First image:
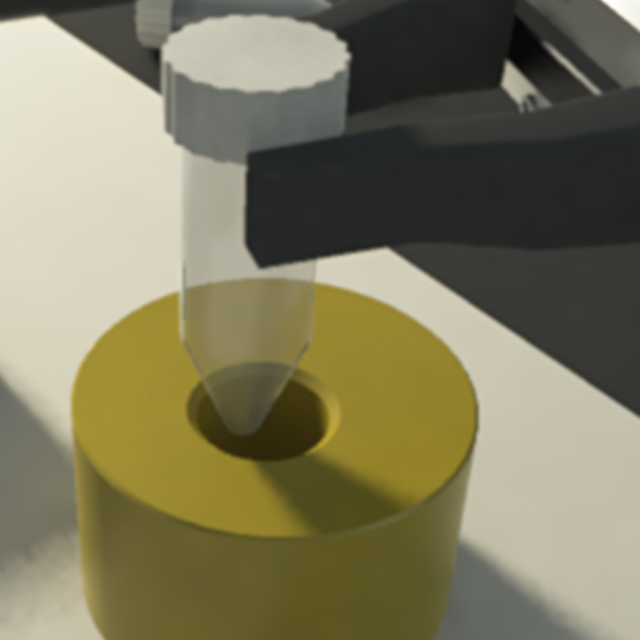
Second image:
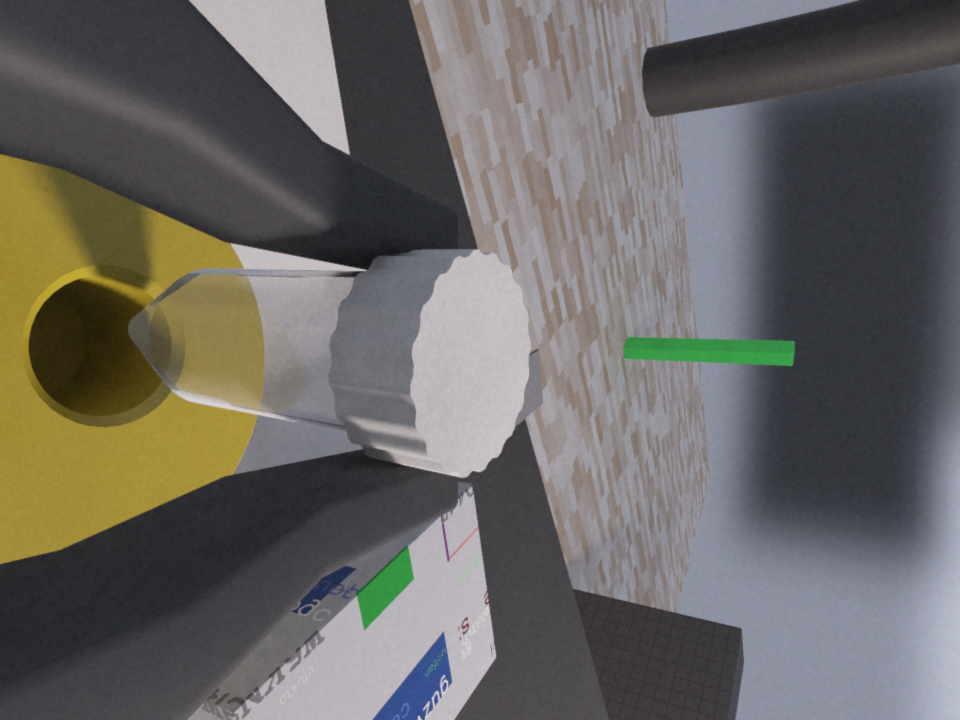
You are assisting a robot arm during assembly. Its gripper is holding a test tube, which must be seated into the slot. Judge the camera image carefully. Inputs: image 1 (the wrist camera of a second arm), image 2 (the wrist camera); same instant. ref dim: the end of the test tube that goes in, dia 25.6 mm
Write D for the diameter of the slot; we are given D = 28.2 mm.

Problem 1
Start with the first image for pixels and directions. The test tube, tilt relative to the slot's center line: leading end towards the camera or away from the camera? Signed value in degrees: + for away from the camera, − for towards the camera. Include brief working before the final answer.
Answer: If it were straight, the test tube would be seen about 49° from end-on
It's seen about 52° from end-on
Its tail end leans 52 - 49 = 3° away from the camera, so its leading end points towards the camera
=> -3
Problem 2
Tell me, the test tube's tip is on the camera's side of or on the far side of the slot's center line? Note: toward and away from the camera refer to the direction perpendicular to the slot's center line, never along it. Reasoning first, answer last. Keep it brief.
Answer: The first image: leading end at [242, 425], slot at [263, 409]
The second image: leading end at [143, 329], slot at [112, 346]
Let g be the gap along the axis, d the offset away from the first image's camera, and s the offset to the right in the first image
s ≈ -4.2 mm
In the first image it looks -3.5 mm out along the axis: 0.76 g + 0.65 d + 0.01 s = -3.5
In the second image it looks -3.9 mm across the axis (down is positive): 0.94 d - 0.35 s = -3.9
Solving: g = 0.3 mm, d = -5.7 mm
=> Camera's side
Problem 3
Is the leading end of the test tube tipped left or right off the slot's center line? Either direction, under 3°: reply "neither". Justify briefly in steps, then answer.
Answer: Leading end at [242, 425]
50 mm back along its center line: [250, 212]
If it were straight, that would be at [249, 219]
The difference has a component of 0.2 px left
At about 5.45 px/mm, that's 0.2 / 5.45 = 0.0 mm
Its tail end leans asin(0.0 / 50) = 0° that way
=> neither
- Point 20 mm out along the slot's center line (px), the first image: [266, 333]
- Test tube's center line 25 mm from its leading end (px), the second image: [221, 337]
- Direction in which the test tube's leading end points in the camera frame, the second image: [-0.86, -0.09, 0.51]
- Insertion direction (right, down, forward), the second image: [-0.87, -0.04, 0.49]
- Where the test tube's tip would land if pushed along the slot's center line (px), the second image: [142, 329]
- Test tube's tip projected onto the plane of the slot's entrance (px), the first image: [242, 426]
